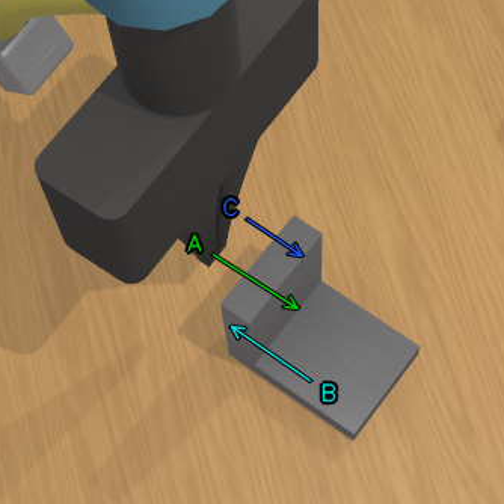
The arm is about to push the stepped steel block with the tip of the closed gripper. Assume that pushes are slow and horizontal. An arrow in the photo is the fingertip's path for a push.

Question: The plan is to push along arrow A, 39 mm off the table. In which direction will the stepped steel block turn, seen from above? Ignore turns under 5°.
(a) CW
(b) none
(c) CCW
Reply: b
